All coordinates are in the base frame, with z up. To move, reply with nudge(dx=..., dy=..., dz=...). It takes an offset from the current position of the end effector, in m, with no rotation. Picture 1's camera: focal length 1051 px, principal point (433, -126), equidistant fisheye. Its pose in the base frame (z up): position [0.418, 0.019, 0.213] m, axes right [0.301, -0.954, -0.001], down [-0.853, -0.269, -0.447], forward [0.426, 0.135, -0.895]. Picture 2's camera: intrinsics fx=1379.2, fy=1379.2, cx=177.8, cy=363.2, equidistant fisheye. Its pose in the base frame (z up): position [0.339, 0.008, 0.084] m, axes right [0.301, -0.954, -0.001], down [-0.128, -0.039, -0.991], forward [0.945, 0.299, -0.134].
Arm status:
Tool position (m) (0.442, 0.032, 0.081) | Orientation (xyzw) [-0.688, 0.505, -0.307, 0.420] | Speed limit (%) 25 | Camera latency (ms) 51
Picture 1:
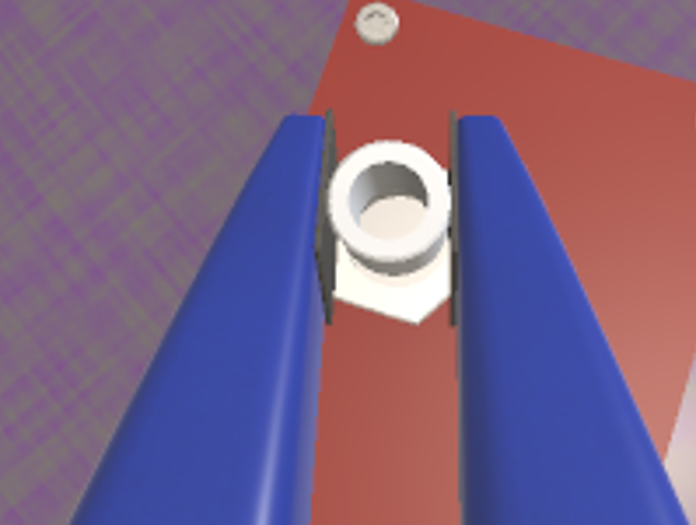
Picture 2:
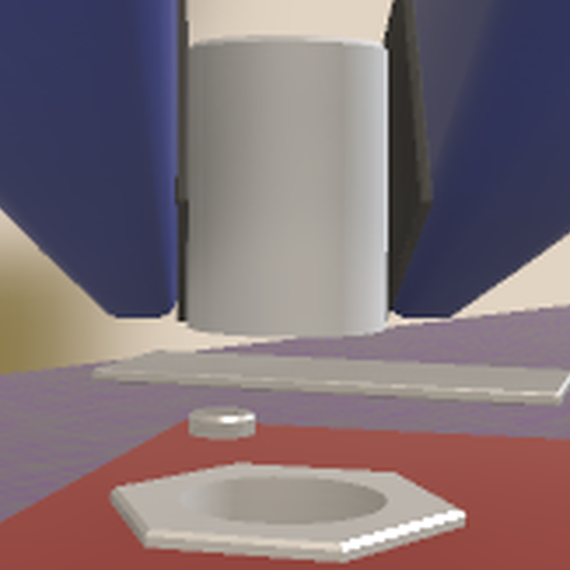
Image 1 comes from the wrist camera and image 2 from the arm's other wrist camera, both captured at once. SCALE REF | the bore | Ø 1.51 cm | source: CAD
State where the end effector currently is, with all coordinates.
(0.442, 0.032, 0.081)
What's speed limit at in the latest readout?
25%
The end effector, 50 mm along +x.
nudge(dx=0.050, dy=0.000, dz=0.000)
